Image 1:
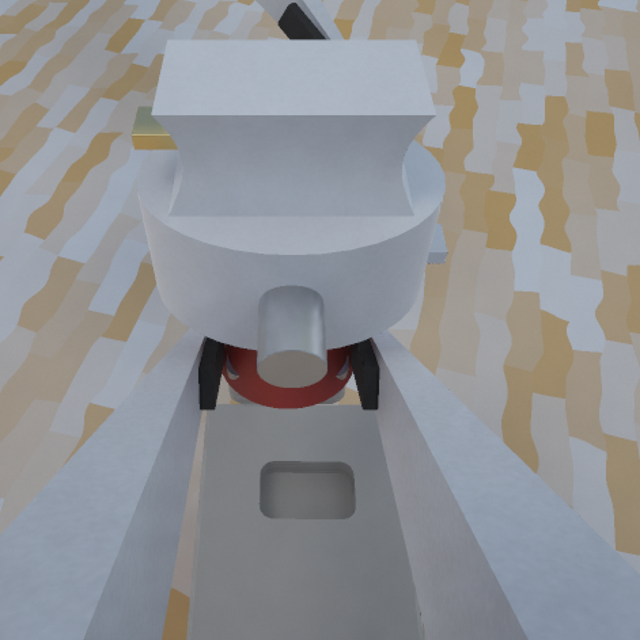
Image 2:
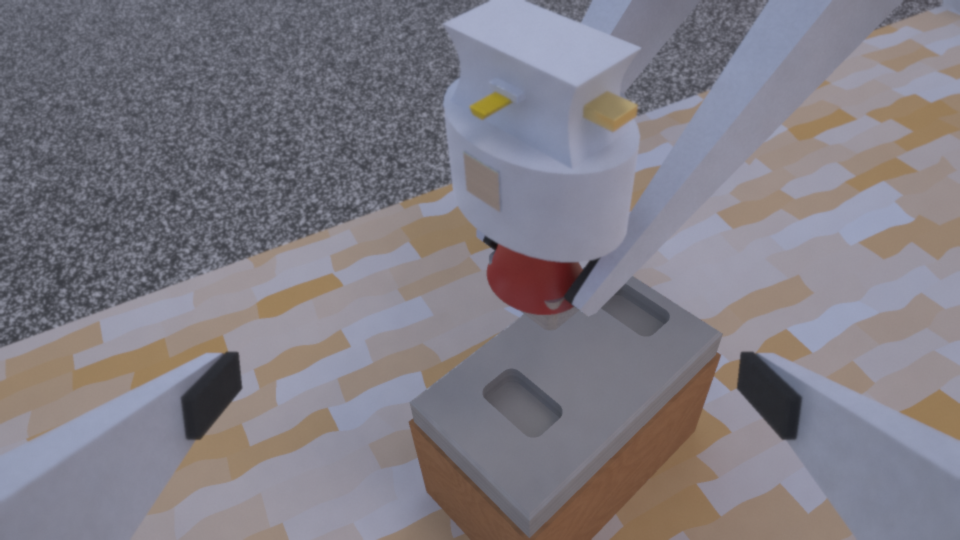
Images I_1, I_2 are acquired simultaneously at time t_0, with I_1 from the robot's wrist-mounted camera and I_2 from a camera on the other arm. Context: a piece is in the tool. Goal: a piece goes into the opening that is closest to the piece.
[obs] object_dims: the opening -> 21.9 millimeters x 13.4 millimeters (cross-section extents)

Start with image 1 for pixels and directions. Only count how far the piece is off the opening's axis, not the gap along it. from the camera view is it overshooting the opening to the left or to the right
to the left
